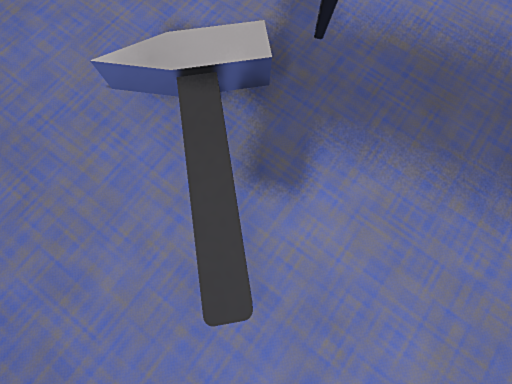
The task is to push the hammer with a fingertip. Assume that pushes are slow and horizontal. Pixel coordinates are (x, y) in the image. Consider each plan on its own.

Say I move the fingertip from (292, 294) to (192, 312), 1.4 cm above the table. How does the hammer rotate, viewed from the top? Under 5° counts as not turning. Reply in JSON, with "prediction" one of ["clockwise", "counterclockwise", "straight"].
{"prediction": "clockwise"}

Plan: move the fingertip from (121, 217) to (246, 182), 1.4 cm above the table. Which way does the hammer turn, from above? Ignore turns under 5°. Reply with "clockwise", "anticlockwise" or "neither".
anticlockwise

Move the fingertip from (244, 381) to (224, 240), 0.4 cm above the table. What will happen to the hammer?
It slides along with almost no turn.

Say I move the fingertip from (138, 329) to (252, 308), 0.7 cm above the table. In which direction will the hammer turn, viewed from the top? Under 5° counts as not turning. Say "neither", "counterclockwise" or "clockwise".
counterclockwise

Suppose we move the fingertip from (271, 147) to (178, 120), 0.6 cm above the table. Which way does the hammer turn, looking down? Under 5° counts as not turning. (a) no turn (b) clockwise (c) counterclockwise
b

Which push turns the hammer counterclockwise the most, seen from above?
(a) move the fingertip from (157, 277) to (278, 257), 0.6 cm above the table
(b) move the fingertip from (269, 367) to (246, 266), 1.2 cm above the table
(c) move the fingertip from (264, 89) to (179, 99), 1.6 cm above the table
(a)

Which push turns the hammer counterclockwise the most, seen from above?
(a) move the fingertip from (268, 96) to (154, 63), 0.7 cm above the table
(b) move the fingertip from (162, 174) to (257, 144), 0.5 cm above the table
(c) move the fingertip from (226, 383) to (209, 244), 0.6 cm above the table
(b)
